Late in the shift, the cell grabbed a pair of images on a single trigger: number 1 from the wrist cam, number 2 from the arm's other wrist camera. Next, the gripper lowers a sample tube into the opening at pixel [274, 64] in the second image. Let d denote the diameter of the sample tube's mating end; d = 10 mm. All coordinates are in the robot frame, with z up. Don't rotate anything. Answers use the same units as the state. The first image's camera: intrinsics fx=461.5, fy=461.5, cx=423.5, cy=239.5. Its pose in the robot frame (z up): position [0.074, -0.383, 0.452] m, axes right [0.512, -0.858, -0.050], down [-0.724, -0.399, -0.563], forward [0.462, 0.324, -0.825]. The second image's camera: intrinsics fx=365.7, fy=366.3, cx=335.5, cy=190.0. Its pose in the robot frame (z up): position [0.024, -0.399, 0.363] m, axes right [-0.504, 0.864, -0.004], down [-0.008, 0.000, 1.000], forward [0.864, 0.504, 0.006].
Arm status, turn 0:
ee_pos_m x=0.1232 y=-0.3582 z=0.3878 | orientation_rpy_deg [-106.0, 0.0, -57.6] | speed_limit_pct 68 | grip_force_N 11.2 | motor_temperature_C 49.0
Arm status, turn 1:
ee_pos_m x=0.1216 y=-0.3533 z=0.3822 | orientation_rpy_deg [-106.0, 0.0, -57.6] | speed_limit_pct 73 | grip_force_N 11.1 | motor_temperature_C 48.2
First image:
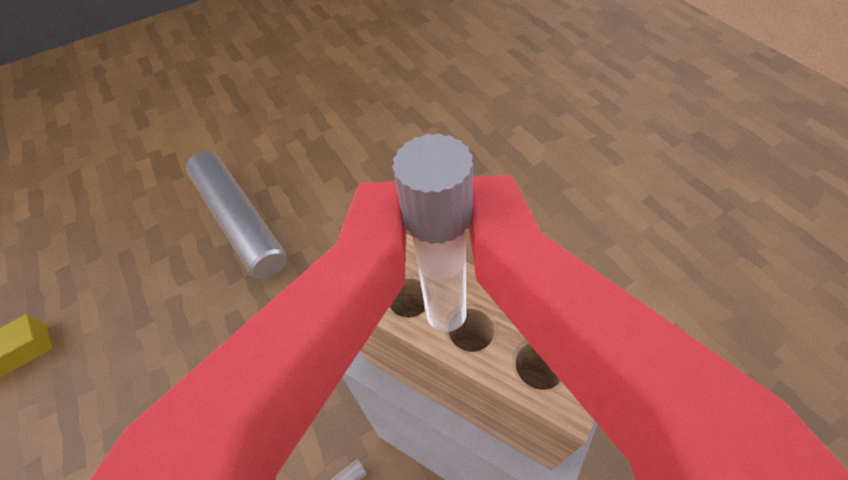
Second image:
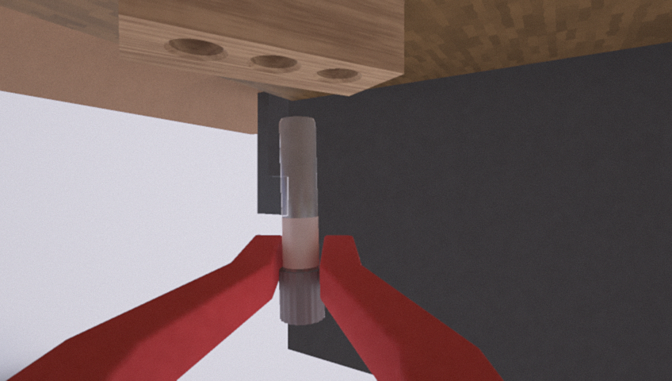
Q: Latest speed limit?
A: 73%
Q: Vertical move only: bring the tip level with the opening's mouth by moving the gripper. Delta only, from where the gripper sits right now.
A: x=0.0000 y=0.0000 z=-0.0162
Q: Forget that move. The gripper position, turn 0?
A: x=0.1232 y=-0.3582 z=0.3878
